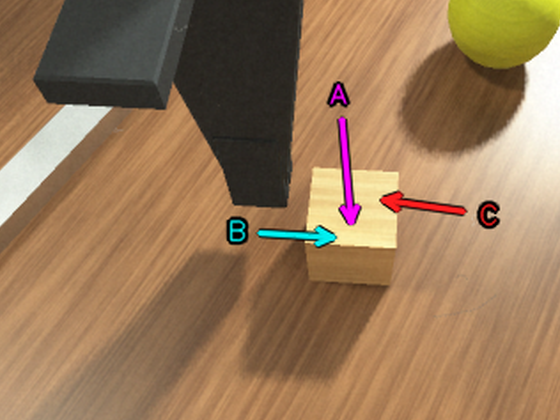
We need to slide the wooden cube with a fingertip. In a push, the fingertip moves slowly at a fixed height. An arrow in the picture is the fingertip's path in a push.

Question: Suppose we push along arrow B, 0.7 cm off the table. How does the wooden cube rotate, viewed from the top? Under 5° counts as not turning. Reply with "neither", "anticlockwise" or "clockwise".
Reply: neither
